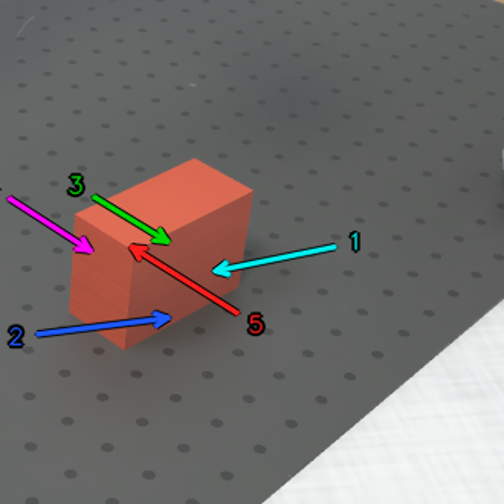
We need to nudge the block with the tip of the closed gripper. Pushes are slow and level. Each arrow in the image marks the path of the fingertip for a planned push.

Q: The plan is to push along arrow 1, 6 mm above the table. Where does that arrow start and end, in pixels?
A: From [334, 247] to [215, 271]

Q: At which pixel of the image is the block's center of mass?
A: [160, 252]

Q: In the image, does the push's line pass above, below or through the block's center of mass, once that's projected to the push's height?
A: Through it

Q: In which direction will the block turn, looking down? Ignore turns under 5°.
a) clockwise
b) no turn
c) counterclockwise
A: b
